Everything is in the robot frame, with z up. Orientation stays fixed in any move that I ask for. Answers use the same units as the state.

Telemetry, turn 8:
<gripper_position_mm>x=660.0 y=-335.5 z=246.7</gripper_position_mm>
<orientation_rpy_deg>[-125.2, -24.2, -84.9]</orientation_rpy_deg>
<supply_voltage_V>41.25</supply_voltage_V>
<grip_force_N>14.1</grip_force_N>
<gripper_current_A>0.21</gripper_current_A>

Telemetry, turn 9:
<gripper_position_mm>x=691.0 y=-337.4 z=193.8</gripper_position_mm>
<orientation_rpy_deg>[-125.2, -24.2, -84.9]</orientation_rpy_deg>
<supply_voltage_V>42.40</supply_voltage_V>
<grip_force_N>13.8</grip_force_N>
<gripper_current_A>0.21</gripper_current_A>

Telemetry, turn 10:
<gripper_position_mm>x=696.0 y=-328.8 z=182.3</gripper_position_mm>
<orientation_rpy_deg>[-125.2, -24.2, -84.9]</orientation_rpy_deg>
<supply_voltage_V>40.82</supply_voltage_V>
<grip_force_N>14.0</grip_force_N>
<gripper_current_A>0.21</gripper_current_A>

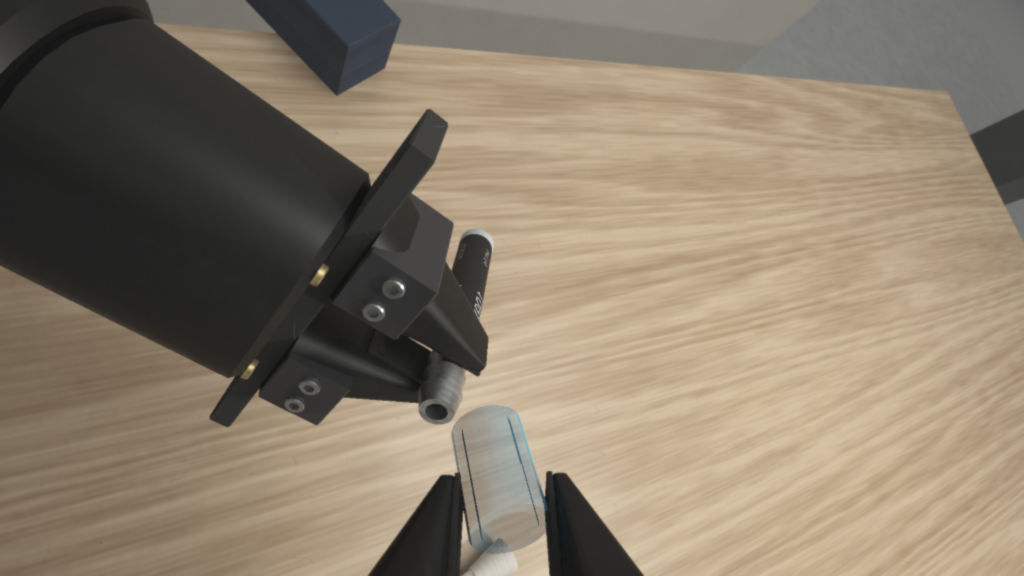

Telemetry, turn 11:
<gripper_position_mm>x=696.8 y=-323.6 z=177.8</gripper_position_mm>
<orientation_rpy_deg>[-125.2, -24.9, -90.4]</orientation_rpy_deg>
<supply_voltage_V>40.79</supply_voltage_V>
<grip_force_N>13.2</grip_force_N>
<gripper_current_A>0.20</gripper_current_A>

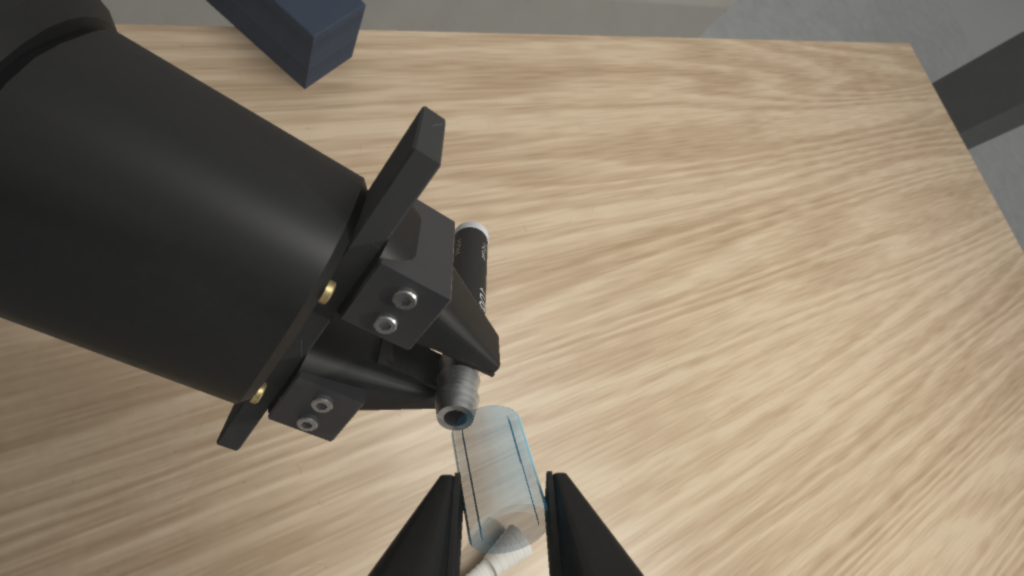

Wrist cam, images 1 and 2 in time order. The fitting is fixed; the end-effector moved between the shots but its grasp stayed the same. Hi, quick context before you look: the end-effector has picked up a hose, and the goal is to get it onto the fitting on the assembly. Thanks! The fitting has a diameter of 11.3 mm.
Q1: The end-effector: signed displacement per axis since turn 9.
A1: x=5.8 y=13.8 z=-16.0
